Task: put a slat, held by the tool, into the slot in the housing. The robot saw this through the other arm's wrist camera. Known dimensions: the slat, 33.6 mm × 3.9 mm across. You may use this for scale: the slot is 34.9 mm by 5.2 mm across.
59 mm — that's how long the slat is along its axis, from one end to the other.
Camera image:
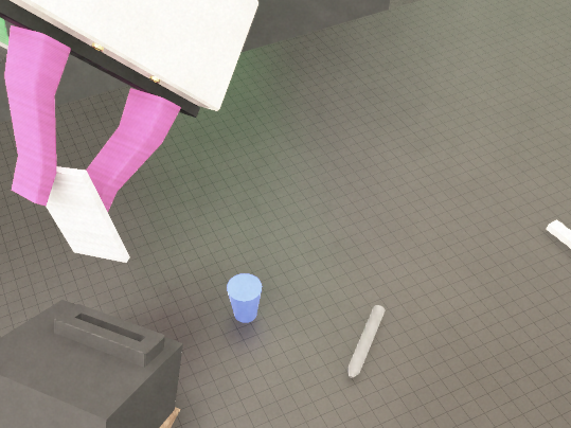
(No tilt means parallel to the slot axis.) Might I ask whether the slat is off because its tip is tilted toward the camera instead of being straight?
No

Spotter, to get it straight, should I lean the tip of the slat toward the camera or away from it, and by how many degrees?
Toward the camera, 22°

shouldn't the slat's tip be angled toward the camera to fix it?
yes

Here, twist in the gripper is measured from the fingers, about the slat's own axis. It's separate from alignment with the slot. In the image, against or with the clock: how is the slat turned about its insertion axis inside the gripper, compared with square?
against the clock

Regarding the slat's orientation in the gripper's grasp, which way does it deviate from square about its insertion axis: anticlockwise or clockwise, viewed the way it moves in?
Anticlockwise

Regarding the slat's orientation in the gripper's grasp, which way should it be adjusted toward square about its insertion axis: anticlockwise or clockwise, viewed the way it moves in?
Clockwise

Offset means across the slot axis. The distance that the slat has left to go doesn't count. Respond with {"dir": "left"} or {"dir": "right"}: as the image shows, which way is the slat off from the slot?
{"dir": "left"}

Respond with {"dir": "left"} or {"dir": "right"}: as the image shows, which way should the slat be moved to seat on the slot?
{"dir": "right"}

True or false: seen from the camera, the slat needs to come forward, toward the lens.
True

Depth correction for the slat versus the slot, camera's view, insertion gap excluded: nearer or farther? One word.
nearer

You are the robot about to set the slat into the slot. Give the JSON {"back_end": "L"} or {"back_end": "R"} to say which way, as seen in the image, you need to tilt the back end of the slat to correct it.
{"back_end": "R"}
